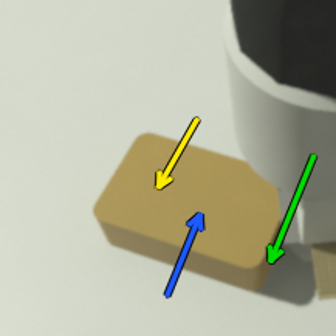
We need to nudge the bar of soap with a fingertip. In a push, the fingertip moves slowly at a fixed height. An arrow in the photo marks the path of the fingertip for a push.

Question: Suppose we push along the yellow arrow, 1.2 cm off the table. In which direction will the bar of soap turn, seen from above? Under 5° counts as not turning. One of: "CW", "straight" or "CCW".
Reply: CCW
